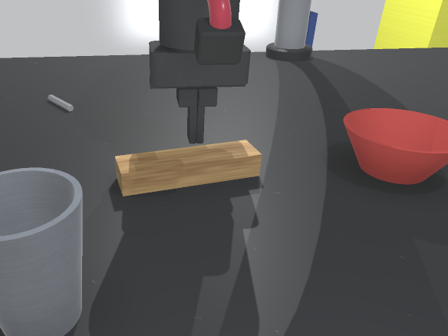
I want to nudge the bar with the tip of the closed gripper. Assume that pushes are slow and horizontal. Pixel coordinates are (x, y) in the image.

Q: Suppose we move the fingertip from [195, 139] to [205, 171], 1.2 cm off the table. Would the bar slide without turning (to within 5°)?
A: No

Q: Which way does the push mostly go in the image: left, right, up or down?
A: down
